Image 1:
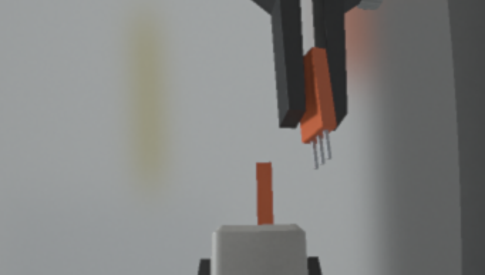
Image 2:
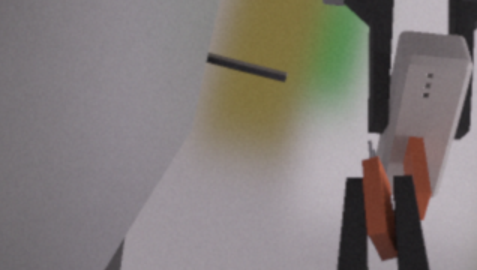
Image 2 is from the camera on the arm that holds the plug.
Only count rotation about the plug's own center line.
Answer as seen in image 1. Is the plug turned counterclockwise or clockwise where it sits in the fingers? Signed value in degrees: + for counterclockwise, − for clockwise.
-15
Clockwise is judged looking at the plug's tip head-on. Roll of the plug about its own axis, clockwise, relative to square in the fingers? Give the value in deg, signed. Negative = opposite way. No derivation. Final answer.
15
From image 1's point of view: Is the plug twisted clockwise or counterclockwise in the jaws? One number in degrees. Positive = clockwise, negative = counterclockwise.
15
